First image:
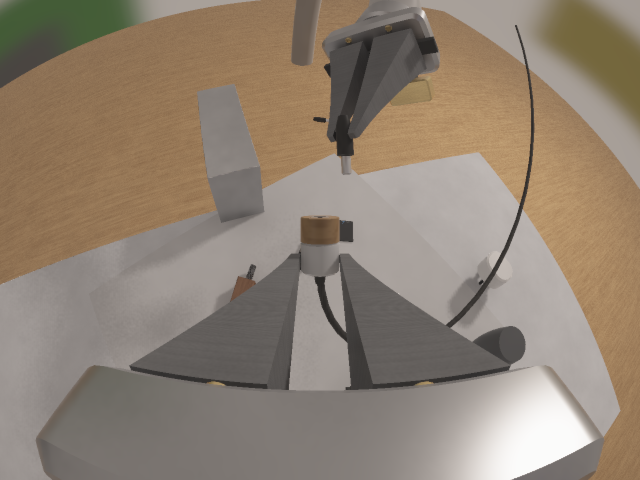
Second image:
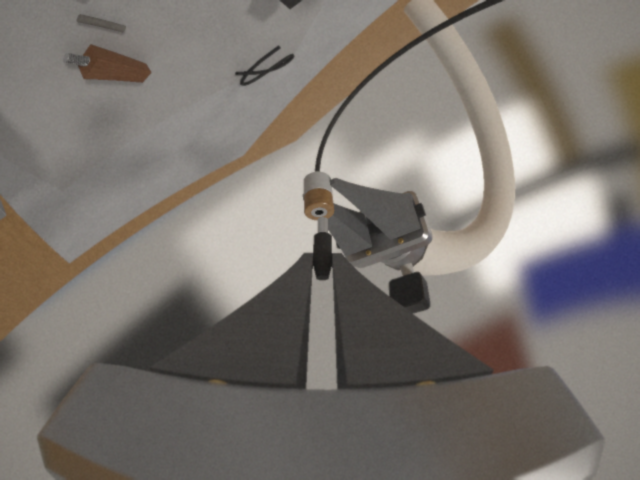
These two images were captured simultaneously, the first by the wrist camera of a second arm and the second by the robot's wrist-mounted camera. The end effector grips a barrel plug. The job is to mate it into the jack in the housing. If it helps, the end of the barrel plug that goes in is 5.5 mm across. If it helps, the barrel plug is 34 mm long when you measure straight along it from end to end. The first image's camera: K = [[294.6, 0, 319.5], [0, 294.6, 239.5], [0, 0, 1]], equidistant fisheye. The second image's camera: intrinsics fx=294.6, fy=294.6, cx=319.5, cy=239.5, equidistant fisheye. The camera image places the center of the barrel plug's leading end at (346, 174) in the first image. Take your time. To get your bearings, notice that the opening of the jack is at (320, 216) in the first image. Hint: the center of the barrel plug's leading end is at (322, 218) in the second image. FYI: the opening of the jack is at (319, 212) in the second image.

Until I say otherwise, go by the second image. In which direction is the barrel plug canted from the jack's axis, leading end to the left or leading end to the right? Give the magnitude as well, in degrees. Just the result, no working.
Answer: 3 degrees right
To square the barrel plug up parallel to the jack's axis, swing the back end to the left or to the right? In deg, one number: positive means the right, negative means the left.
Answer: 3
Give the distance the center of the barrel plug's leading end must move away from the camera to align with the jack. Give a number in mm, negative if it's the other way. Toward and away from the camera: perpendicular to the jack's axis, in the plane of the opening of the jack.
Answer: 23.9
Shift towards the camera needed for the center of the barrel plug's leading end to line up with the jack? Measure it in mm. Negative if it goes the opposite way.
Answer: -23.9
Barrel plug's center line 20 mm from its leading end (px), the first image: (344, 139)
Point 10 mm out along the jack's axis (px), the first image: (320, 196)
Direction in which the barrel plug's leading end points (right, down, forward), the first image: [0.05, 0.99, 0.13]
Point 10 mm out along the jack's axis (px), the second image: (320, 225)
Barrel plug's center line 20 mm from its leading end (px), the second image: (322, 252)
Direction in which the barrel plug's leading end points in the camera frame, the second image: [0.01, -0.86, 0.51]
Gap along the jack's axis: 21.7 mm
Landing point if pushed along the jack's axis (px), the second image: (320, 187)
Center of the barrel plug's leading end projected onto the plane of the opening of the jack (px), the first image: (346, 214)
